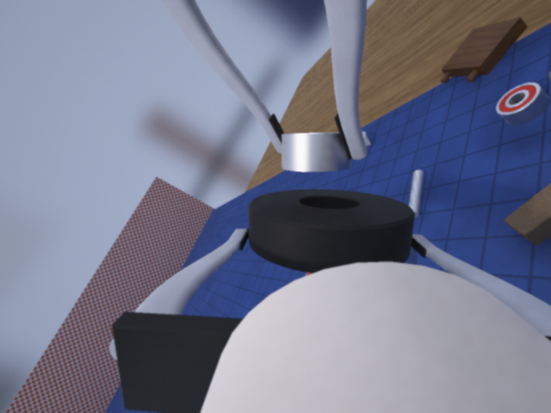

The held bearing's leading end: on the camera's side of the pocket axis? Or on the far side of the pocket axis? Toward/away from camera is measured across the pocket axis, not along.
camera's side
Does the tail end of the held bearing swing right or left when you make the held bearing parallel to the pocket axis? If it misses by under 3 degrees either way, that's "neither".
neither
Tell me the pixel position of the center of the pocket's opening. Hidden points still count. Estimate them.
(329, 201)
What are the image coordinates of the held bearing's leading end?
(316, 167)
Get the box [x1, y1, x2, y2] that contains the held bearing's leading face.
[282, 164, 350, 171]
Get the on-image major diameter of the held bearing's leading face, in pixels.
69 px
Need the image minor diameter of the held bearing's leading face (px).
7 px
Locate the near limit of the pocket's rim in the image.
(329, 208)
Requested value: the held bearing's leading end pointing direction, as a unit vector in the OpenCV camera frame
[0.02, 0.97, 0.24]
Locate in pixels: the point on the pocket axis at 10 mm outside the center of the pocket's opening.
(330, 183)
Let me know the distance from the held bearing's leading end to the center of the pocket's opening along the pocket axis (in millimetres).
20.3 mm
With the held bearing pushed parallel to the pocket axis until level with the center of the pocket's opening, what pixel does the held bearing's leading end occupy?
(314, 209)
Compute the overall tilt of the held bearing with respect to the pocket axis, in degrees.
2 degrees
